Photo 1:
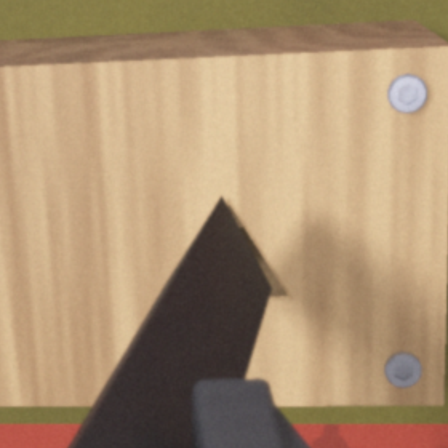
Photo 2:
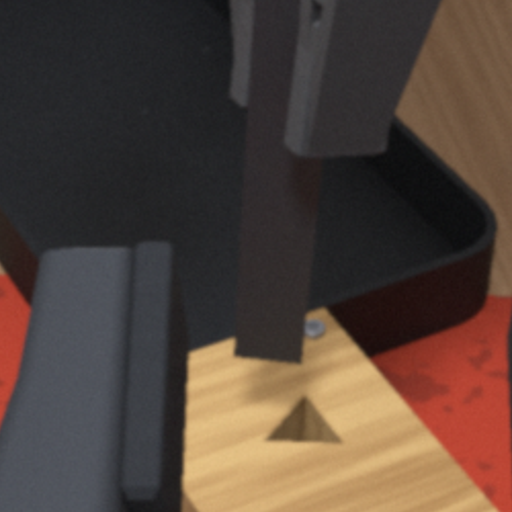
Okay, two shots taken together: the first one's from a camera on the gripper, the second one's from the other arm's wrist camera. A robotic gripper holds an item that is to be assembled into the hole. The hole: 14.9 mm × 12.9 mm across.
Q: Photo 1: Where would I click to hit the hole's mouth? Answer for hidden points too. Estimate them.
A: (231, 267)
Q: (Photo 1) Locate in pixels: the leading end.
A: (220, 253)
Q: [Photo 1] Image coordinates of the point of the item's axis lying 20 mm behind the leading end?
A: (194, 309)
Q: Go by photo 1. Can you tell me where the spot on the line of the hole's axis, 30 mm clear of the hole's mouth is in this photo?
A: (219, 343)
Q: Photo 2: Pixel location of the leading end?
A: (269, 349)
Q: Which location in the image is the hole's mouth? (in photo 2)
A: (304, 424)
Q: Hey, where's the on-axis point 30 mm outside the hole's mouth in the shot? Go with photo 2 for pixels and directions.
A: (310, 302)
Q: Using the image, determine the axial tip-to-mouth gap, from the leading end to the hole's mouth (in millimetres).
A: 22.3 mm
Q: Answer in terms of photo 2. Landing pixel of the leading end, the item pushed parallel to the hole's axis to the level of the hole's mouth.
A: (267, 438)
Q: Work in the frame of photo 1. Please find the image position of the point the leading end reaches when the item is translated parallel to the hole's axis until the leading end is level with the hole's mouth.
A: (229, 208)
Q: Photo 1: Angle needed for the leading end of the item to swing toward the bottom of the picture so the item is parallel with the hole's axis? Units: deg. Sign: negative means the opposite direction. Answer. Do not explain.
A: 0
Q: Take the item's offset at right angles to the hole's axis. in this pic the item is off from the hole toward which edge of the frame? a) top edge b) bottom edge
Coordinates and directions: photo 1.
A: a
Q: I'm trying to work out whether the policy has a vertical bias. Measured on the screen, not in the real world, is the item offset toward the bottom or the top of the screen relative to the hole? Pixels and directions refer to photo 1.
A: Top
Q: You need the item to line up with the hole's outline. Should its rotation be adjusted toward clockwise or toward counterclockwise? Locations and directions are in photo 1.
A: It should be adjusted toward counterclockwise.
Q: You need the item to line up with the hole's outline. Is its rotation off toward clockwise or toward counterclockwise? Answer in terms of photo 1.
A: It's off toward clockwise.
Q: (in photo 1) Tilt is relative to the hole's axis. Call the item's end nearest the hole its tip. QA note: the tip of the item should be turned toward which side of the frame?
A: Left
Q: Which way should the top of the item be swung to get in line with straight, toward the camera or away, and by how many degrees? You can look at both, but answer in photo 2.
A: Away from the camera, 4°
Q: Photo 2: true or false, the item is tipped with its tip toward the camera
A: false
